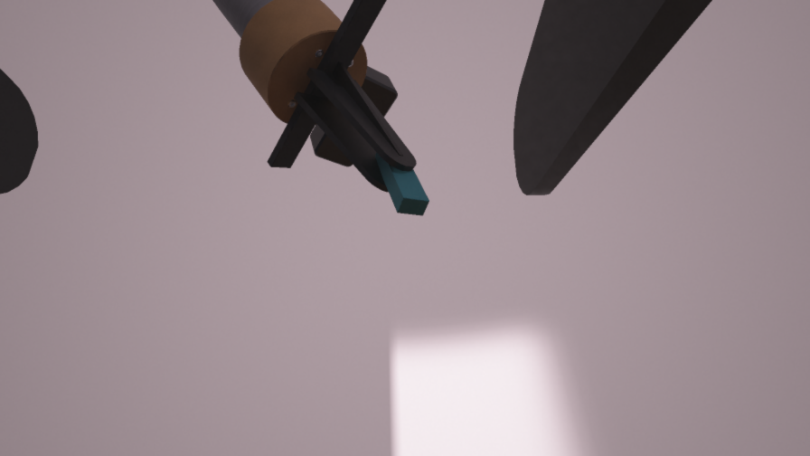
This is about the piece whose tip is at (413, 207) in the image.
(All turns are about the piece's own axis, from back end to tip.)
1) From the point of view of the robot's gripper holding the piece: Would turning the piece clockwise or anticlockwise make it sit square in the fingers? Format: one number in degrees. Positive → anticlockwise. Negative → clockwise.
14

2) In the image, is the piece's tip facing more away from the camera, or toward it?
Toward

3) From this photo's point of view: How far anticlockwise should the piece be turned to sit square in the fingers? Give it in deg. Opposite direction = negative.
-14

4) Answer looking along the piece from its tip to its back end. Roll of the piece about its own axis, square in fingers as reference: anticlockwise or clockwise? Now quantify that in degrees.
14° anticlockwise
